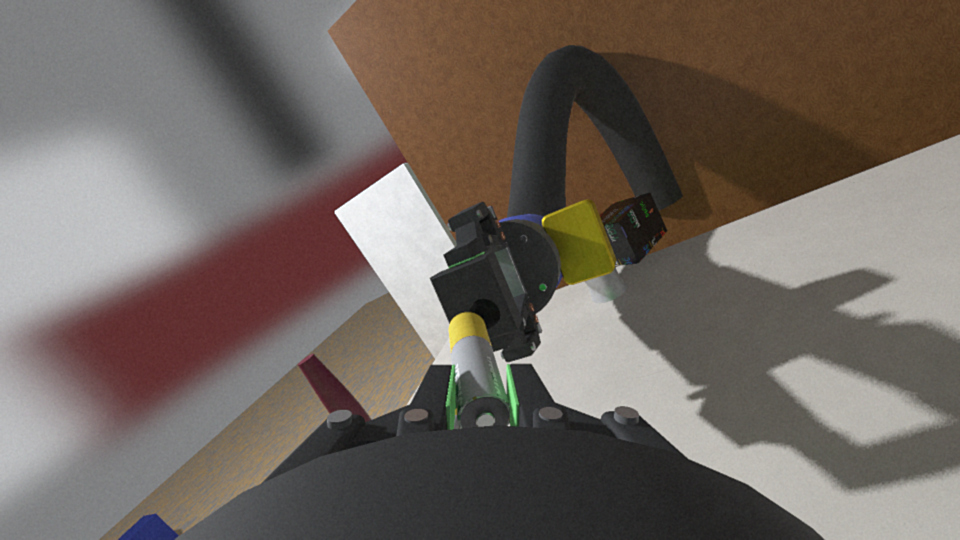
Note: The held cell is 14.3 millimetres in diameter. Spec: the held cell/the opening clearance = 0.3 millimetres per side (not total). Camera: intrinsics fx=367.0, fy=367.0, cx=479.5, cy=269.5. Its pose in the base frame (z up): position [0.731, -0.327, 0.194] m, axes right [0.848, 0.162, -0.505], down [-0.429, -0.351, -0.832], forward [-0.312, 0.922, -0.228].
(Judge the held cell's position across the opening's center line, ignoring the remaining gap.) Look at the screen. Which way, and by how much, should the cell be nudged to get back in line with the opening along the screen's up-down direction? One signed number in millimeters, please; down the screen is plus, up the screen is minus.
+3.7 mm
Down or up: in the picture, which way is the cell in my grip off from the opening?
up
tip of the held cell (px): (466, 328)
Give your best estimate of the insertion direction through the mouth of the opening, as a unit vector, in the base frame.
[0.00, 0.98, -0.17]
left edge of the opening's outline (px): (469, 312)
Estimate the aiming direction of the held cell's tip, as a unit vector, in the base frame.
[-0.27, 0.96, 0.11]
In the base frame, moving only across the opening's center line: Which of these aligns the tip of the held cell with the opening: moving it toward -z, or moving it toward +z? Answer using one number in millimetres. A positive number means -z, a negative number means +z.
3.2
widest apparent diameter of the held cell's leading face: 37 px
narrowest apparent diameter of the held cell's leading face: 33 px
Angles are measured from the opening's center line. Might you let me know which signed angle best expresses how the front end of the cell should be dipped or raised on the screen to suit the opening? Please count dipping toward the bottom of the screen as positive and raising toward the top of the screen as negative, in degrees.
+6°
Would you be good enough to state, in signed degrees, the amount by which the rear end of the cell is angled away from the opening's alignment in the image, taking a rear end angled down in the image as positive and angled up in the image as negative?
+6°
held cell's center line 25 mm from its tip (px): (474, 364)
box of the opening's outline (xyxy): [469, 298, 500, 329]
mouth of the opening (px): (484, 314)
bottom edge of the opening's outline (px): (484, 329)
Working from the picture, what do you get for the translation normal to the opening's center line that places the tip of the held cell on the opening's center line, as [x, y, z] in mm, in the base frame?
[-1.8, -0.6, -3.2]
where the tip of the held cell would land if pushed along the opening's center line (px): (484, 306)
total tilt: 23°
